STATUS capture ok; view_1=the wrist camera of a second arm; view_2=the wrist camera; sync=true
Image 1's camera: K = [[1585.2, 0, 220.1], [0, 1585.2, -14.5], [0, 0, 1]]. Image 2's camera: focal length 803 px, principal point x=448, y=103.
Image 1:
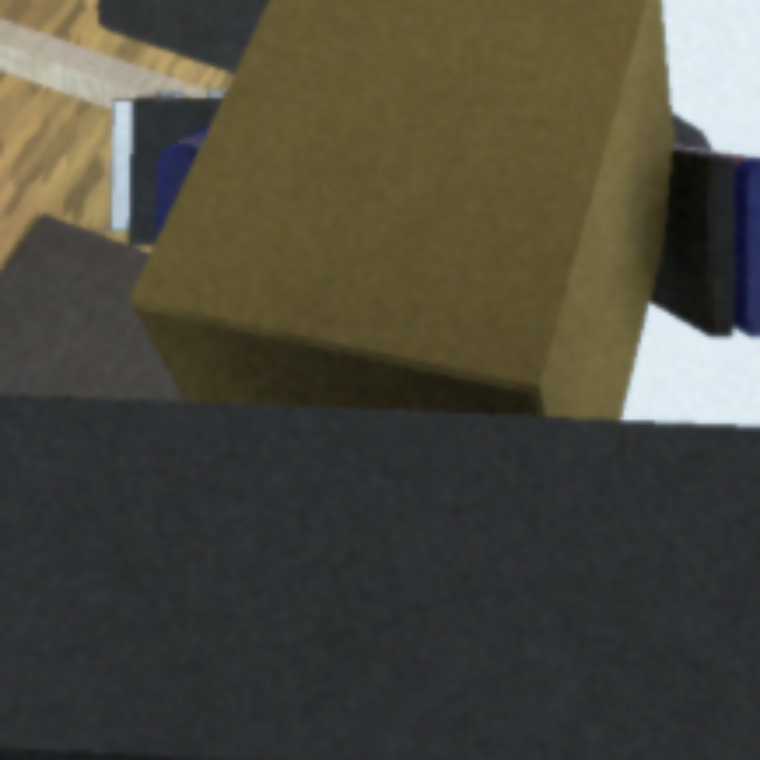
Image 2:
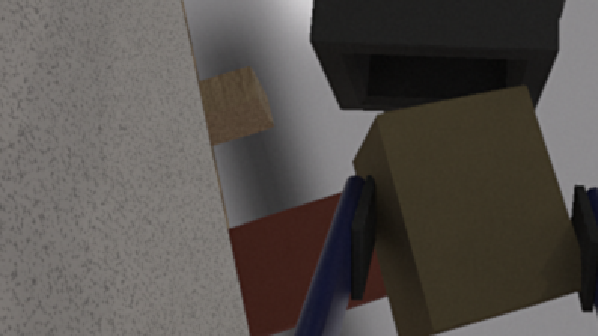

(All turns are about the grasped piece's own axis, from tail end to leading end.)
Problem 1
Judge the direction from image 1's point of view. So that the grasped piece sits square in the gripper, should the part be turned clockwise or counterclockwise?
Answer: clockwise

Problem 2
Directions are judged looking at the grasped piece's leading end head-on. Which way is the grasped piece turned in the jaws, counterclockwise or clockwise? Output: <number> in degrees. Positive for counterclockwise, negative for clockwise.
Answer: 15

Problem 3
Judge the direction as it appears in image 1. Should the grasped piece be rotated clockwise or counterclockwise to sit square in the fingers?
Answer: clockwise
